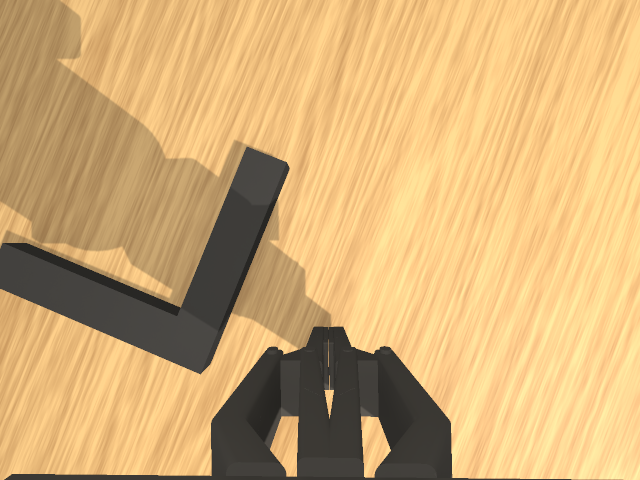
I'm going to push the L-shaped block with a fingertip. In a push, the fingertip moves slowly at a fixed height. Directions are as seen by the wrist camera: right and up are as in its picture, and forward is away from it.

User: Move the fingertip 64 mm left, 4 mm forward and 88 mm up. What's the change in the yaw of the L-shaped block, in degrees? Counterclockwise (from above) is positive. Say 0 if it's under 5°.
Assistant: 29

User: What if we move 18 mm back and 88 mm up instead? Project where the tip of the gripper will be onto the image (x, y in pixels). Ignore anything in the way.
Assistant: [329, 180]

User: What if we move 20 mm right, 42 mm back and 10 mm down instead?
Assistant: [381, 412]

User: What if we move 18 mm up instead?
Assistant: [328, 313]
